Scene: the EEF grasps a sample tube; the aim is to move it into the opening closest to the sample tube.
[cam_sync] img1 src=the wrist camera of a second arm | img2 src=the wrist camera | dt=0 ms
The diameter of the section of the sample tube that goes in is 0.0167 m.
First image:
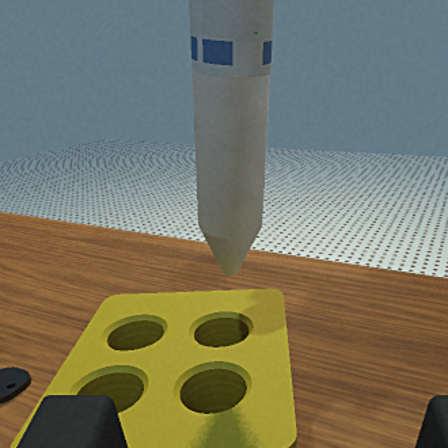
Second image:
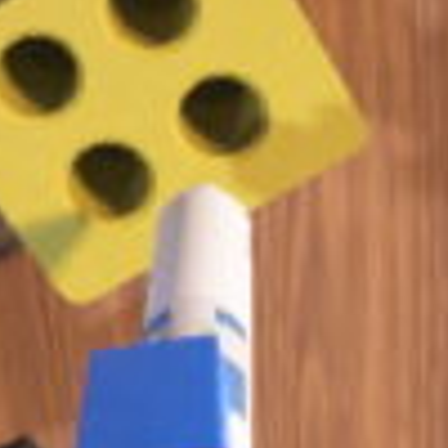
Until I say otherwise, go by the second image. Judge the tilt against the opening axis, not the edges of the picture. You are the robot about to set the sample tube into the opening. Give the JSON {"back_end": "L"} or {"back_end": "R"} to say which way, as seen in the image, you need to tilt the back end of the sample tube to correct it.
{"back_end": "R"}
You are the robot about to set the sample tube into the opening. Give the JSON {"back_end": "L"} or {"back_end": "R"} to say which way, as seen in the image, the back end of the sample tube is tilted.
{"back_end": "L"}
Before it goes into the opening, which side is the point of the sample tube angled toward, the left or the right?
It's angled toward the right.
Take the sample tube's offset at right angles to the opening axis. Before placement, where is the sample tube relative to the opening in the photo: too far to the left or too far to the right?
It's too far to the left.
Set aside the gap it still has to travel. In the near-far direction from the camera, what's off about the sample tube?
It's too far from the camera.
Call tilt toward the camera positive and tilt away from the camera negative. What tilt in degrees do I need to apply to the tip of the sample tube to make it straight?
-7.3°
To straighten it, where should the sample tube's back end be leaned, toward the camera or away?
It should be leaned toward the camera.
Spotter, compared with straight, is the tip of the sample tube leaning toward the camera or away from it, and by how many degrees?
Toward the camera, 7.3°
